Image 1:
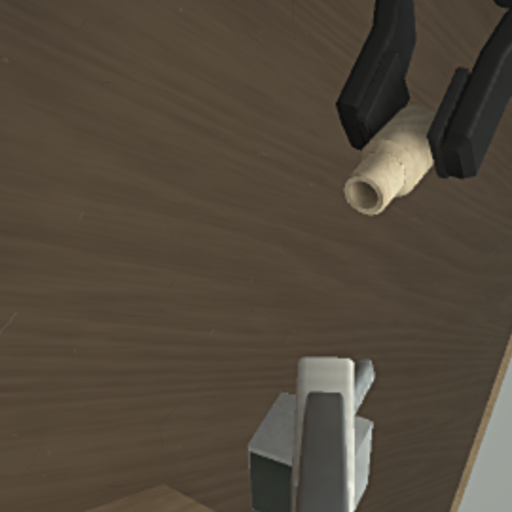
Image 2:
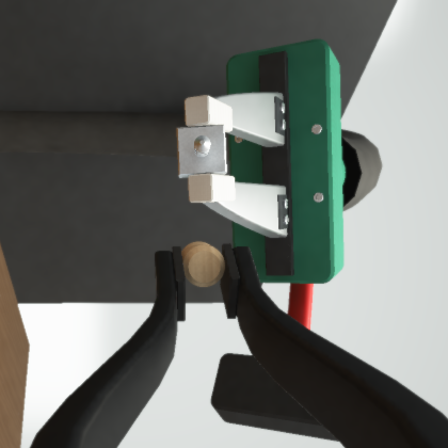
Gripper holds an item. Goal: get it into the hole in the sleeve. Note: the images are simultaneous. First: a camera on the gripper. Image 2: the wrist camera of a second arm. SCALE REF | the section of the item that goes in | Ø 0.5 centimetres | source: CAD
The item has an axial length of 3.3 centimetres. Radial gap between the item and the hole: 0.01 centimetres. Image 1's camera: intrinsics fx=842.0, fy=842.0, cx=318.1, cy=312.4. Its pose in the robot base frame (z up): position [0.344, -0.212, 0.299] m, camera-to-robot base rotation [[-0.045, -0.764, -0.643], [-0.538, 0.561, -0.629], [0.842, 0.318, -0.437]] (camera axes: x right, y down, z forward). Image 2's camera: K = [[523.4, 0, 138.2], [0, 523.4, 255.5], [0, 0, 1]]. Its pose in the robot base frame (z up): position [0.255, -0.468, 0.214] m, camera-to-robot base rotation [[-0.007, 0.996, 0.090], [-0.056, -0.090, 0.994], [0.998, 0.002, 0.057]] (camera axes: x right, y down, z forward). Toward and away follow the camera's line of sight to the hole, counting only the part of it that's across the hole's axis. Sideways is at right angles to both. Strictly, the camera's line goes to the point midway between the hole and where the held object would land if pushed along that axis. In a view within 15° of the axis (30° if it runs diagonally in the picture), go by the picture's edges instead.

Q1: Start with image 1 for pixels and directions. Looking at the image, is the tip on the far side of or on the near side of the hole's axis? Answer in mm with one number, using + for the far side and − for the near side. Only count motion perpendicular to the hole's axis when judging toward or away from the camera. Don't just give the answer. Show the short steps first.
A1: Tip at [367, 361], hole at [363, 195]
Gap along the axis ≈ 2.7 mm
Pushed straight in, it lands at [374, 352]
Its miss has a component of 116.6 px to the far side
Scale that way ≈ 4.02 px/mm
Offset = 116.6 / 4.02 = 29.0 mm
Answer: 29.0

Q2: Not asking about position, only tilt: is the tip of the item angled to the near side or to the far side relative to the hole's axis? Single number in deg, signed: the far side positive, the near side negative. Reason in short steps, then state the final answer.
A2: If it were straight, the item would be seen about 50° from end-on
It's seen about 47° from end-on
Its back end leans 50 - 47 = 3° to the near side, so its tip points to the far side
Answer: 3

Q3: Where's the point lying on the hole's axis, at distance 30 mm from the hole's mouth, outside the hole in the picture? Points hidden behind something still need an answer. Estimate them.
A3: [268, 300]

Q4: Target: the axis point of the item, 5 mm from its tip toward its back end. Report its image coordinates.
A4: [358, 379]

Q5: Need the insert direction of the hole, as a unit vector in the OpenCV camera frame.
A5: [0.48, -0.58, 0.66]

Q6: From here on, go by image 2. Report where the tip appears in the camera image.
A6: [202, 142]

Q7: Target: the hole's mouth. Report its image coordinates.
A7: [195, 257]

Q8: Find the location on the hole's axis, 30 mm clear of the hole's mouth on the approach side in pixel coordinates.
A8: [187, 249]

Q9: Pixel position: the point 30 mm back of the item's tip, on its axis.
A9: [201, 153]

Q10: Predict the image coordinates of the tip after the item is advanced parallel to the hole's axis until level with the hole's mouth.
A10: [203, 141]

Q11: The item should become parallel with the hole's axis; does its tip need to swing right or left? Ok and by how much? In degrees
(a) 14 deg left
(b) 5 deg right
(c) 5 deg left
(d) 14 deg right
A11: b
